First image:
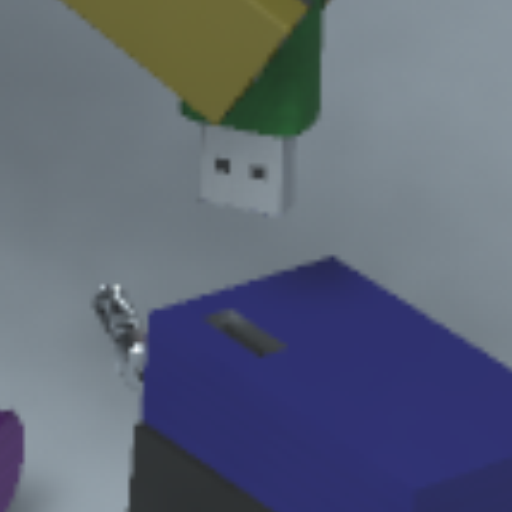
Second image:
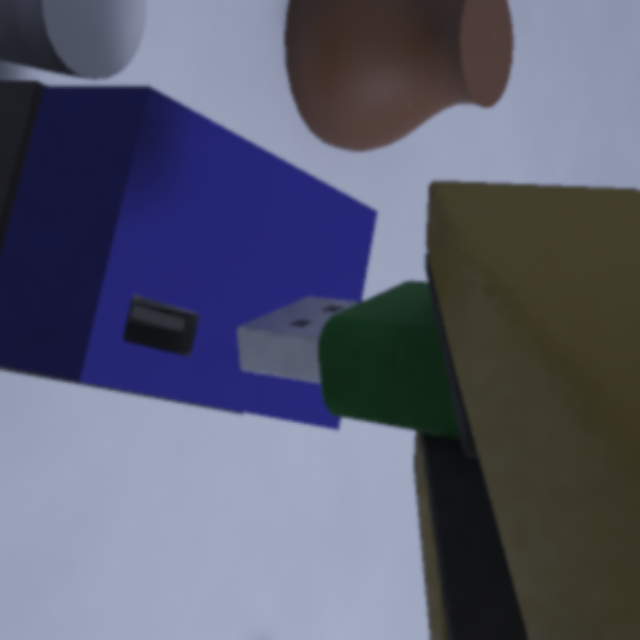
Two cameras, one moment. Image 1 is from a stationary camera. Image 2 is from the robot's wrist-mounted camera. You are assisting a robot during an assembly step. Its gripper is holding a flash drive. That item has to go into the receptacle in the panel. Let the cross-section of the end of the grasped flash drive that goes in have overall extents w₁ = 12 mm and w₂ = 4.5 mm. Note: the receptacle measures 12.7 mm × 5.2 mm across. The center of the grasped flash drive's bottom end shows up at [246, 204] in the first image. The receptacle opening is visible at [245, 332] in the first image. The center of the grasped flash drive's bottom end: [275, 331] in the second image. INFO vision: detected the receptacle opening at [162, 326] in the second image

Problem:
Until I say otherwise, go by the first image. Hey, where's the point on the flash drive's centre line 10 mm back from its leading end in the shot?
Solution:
[248, 132]
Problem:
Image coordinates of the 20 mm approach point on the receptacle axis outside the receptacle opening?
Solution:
[257, 197]
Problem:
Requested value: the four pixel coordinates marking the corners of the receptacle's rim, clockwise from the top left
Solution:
[200, 318], [230, 309], [289, 347], [259, 357]
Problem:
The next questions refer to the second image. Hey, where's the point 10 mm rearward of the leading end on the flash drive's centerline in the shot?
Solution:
[354, 342]
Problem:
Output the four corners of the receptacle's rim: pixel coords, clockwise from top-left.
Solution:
[132, 293], [200, 314], [190, 357], [121, 341]
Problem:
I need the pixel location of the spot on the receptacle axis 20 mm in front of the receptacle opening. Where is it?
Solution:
[311, 350]
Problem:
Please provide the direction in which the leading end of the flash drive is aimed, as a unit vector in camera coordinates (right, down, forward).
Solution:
[-0.79, 0.00, 0.61]
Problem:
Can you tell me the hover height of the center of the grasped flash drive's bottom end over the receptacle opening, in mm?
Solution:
17.3
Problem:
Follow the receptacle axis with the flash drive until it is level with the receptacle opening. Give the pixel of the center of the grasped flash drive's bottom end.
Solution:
[146, 312]
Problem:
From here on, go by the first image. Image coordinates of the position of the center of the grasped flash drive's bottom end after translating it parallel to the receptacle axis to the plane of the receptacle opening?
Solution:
[235, 320]
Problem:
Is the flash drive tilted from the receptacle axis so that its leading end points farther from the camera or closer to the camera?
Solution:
closer
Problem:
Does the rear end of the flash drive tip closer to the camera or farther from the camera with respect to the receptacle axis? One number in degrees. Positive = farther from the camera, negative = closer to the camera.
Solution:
4
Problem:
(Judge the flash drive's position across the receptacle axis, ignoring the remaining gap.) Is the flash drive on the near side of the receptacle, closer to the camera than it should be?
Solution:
No
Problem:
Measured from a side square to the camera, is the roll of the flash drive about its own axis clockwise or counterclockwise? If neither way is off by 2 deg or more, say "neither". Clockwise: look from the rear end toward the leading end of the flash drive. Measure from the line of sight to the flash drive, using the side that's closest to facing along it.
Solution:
clockwise
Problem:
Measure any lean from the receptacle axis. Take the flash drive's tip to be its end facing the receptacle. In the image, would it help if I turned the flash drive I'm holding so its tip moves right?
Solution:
No
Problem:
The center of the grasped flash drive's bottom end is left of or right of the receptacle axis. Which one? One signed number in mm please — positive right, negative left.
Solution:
-1.4
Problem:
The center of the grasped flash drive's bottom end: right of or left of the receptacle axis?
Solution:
left
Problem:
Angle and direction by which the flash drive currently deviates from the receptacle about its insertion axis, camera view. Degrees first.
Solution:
26° counterclockwise
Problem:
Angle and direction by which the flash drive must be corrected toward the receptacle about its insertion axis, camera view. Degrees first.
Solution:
26° clockwise
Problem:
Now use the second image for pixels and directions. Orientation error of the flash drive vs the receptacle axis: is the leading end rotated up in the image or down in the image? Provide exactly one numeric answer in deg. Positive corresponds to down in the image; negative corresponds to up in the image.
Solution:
1
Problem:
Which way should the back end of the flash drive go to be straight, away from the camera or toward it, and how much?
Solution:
Away from the camera, 5 degrees.
